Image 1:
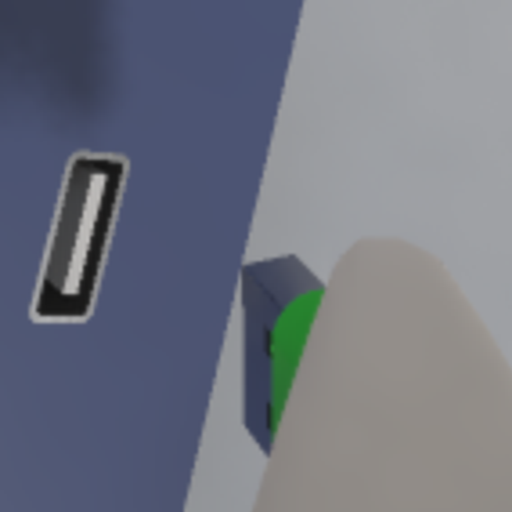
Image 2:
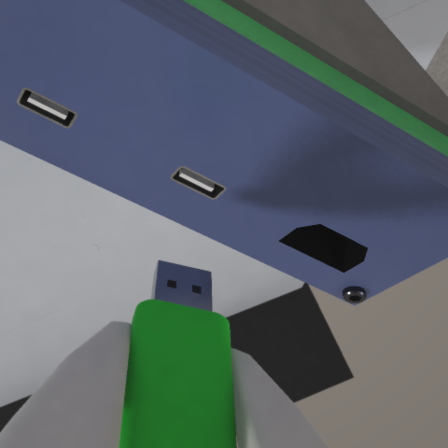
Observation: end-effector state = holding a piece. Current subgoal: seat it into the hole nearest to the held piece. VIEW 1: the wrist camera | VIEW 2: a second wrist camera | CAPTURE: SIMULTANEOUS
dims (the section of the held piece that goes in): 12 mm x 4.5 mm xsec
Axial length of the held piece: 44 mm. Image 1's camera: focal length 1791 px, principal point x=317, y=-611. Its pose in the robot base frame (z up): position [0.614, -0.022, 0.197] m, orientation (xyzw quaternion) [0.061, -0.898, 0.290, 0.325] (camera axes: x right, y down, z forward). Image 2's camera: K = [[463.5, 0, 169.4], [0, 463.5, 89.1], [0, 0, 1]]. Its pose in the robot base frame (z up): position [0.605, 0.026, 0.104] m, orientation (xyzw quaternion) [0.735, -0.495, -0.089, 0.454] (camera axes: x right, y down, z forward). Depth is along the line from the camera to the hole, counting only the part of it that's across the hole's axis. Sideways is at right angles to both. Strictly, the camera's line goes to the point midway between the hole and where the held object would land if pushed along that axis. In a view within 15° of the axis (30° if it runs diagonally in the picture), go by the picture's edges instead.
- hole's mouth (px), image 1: x=80, y=237
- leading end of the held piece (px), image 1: x=269, y=338
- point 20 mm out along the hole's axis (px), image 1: x=205, y=338
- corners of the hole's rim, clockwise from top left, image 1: x=74, y=157, x=124, y=161, x=86, y=316, x=34, y=315
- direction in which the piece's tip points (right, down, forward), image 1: [-0.40, 0.03, 0.91]
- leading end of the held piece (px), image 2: x=182, y=271
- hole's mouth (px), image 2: x=198, y=183
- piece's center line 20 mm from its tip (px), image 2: x=178, y=360
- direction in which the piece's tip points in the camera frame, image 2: [0.06, -0.45, 0.89]
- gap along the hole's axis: 22 mm
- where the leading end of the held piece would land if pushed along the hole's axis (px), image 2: x=191, y=193
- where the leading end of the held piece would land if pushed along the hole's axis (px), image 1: x=127, y=229
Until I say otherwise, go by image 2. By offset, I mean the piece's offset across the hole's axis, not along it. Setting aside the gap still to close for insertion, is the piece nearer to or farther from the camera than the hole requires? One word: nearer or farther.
farther
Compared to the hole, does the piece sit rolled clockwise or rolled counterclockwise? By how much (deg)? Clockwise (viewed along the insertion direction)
17.3° counterclockwise
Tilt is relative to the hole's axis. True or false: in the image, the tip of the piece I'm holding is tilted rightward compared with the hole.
False
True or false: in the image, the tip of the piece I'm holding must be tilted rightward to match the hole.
True
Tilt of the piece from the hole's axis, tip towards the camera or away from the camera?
away
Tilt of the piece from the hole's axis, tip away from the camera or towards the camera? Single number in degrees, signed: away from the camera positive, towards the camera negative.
11.0
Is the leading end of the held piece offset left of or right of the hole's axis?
left
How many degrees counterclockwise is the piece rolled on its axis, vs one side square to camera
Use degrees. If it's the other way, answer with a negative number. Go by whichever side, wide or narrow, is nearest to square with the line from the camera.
-12.5
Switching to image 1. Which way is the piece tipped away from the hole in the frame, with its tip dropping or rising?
rising
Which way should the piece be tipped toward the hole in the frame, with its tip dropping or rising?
dropping
